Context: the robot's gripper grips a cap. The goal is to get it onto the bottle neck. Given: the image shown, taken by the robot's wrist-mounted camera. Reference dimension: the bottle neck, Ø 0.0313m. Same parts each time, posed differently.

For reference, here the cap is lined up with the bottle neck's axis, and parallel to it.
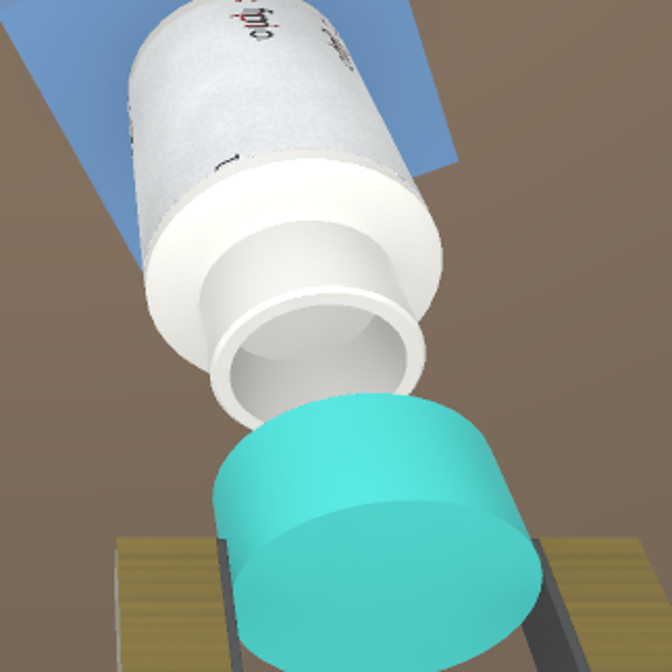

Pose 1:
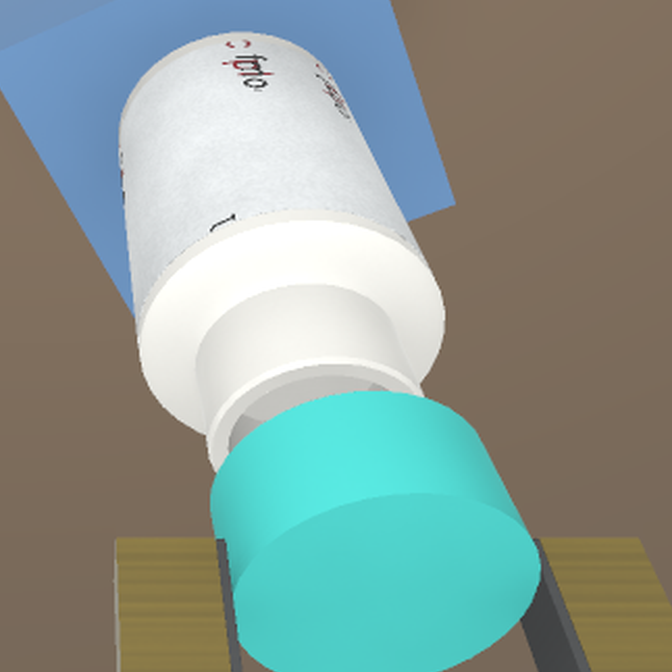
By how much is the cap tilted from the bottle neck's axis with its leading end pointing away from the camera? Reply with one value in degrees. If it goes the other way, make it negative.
+1
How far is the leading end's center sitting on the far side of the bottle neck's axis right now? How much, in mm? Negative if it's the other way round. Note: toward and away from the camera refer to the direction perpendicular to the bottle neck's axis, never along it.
-3.7
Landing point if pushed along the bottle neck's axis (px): (326, 421)

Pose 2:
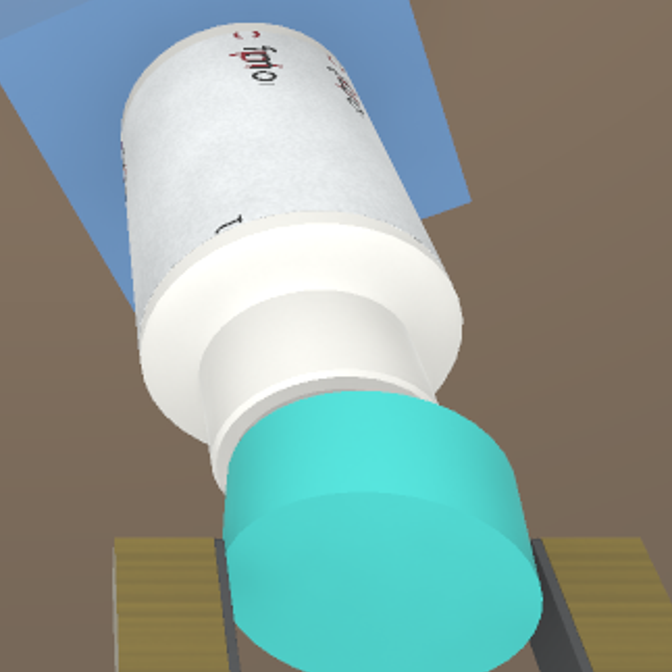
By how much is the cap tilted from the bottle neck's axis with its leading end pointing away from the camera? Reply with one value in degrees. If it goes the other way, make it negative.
+5
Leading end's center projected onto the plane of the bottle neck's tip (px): (356, 456)

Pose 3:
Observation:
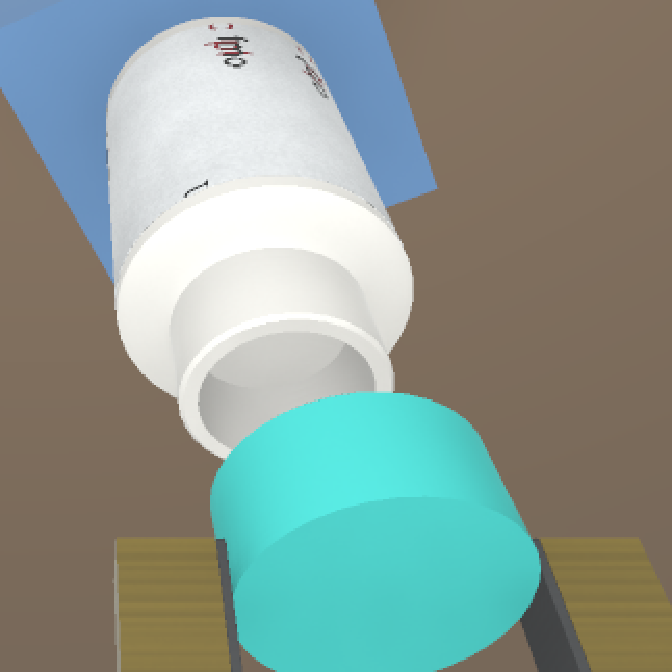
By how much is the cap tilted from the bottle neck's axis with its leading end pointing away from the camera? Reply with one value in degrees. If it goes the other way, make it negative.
-1
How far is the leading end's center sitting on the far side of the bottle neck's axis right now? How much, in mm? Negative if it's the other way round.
-0.7
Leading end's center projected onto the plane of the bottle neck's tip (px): (317, 387)
